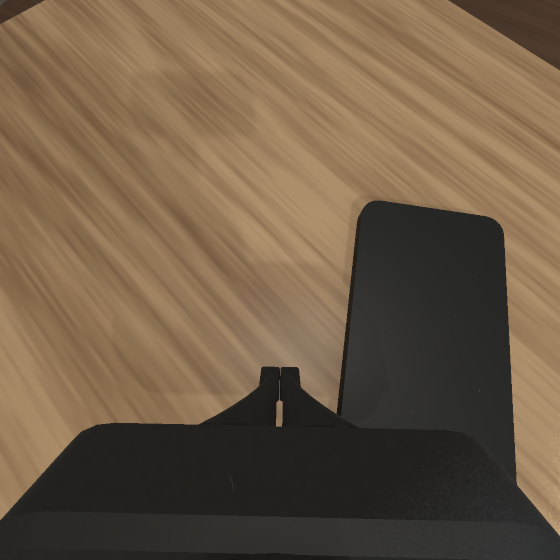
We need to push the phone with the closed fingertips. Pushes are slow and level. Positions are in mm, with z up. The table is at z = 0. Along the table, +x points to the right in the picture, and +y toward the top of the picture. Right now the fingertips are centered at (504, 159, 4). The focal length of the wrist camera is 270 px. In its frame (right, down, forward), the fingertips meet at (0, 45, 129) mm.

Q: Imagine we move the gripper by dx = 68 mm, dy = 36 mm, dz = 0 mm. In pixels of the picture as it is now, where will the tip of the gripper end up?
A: (412, 300)

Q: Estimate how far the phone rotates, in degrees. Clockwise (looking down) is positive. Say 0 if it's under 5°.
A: 24
